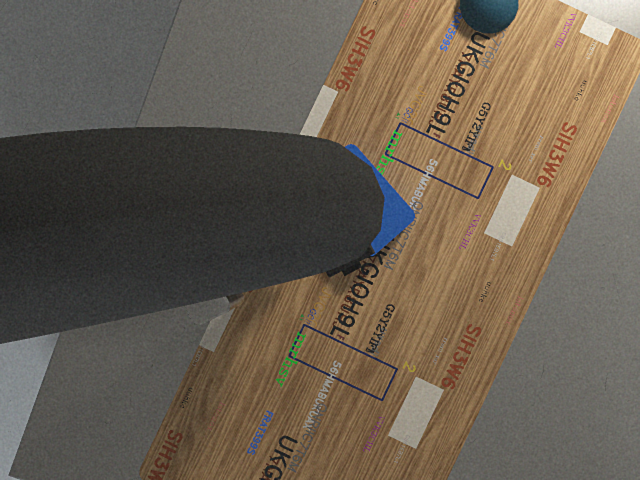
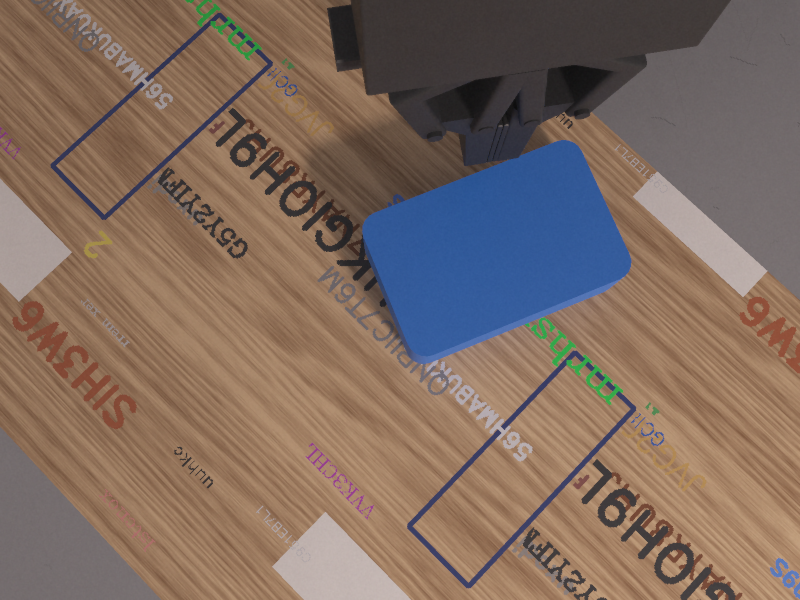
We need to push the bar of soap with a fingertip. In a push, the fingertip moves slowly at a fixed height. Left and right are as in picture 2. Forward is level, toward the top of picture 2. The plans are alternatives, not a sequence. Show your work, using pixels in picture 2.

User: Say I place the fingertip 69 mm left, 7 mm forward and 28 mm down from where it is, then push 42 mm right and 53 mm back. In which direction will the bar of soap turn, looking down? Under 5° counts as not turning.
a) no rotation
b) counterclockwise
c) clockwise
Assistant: Center of mass: (492, 253)
Path: (290, 138) to (405, 278)
Looking along the push, its line passes 31 mm right of the center of mass.
Pushing on the right turns it counterclockwise.
Answer: b

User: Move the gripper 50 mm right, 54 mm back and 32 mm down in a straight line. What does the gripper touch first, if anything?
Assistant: Path of the gripper's tip: (485, 129) to (617, 303)
Height above the table: 45 mm to 14 mm
After 52 mm, a finger hits the bar of soap at (580, 275).
Answer: The bar of soap

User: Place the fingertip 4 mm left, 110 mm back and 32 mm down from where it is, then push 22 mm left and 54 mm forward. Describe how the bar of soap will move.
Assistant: Center of mass: (492, 253)
Path: (469, 459) to (406, 308)
Looking along the push, its line passes 37 mm left of the center of mass.
Pushing on the left turns it clockwise.
Answer: It slides, and turns clockwise by about 25° (seen from above).

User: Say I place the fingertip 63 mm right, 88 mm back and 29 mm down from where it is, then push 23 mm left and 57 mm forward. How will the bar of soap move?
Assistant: Center of mass: (492, 253)
Path: (660, 397) to (588, 241)
Looking along the push, its line passes 33 mm right of the center of mass.
Pushing on the right turns it counterclockwise.
Answer: It slides, and turns counterclockwise by about 25° (seen from above).

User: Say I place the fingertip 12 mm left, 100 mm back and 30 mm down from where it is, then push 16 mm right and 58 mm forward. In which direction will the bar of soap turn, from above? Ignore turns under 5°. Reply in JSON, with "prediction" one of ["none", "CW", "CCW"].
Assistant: Center of mass: (492, 253)
Path: (446, 429) to (489, 269)
The line of the push goes through the center of mass.
The fingertip meets that side 38° from head-on, so it slides along it, and the force ends up left of the center of mass.
That turns it clockwise.
Answer: {"prediction": "CW"}
